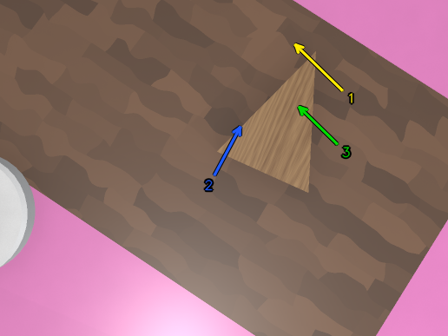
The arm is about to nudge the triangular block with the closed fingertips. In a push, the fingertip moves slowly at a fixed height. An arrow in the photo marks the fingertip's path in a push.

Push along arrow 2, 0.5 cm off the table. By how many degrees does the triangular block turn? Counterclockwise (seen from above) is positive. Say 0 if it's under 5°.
-29
